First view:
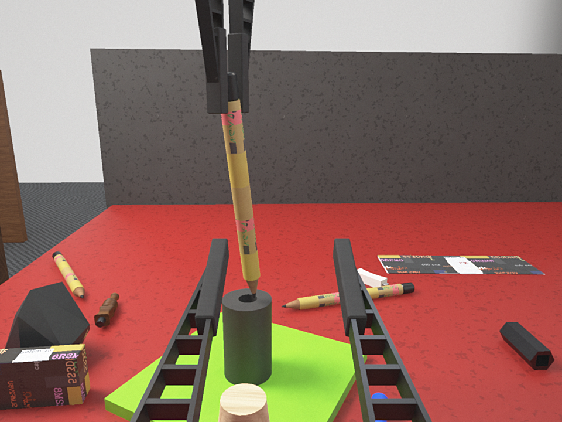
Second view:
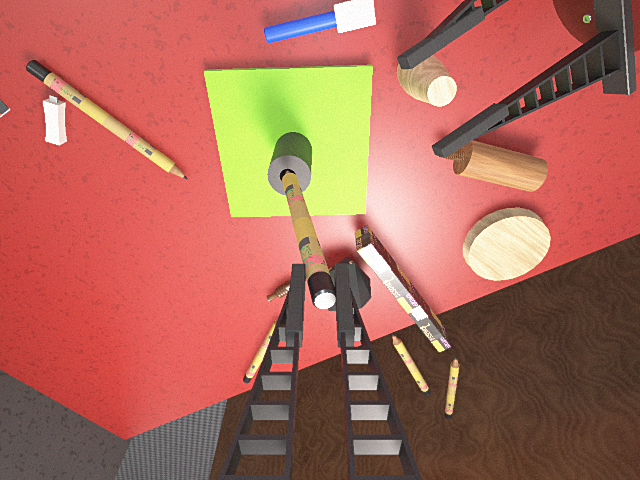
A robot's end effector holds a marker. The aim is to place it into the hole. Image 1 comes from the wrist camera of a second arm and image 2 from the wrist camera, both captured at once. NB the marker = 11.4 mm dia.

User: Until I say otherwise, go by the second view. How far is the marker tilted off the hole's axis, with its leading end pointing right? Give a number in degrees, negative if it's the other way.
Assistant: -10
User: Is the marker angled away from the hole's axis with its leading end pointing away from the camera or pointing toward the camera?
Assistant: away
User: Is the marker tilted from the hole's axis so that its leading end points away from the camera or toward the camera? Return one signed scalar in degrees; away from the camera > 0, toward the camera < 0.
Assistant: +3
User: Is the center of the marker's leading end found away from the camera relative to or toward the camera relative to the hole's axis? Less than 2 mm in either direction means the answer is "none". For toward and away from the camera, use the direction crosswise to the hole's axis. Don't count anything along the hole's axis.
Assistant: toward
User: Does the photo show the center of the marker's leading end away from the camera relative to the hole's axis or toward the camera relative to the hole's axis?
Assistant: toward
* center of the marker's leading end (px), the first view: (254, 297)
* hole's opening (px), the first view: (247, 298)
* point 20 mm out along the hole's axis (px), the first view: (247, 271)
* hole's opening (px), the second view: (287, 176)
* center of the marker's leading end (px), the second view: (287, 170)
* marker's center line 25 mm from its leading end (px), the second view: (291, 184)
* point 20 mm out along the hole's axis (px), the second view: (285, 187)
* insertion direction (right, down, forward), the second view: [0.00, -0.56, 0.83]
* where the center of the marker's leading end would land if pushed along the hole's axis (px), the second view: (287, 169)
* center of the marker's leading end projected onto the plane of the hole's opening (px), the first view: (254, 300)
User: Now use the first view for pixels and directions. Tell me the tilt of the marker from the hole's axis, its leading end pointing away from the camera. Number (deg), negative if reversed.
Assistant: +9
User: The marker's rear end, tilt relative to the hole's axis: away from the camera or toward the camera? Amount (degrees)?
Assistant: 9° toward
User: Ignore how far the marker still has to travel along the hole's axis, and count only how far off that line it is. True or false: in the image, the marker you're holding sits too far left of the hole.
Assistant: False
